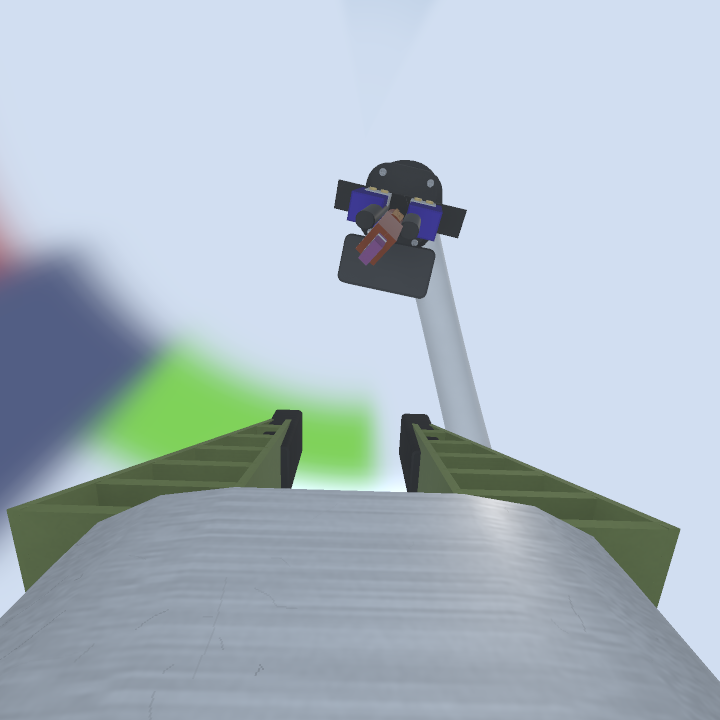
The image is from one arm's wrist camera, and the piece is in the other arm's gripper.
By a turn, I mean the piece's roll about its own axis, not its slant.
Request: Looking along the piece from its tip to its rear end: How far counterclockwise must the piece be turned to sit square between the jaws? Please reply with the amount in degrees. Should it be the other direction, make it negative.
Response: 30

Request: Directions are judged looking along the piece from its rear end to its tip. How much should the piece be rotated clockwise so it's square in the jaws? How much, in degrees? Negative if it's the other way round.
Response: 30

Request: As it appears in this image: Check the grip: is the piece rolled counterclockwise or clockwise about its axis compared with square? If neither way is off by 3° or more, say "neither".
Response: clockwise

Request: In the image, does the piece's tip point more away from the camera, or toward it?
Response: toward

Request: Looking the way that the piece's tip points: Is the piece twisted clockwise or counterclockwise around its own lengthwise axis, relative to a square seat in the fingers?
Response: counterclockwise
